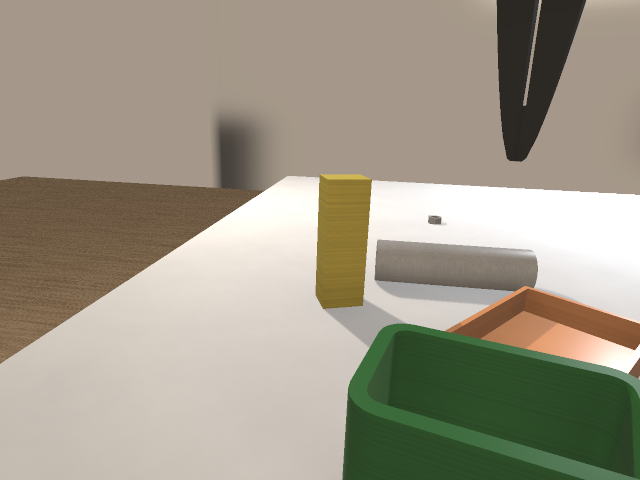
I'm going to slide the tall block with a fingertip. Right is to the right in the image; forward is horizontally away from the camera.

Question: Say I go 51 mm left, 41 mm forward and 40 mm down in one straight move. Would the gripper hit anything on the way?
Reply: No.
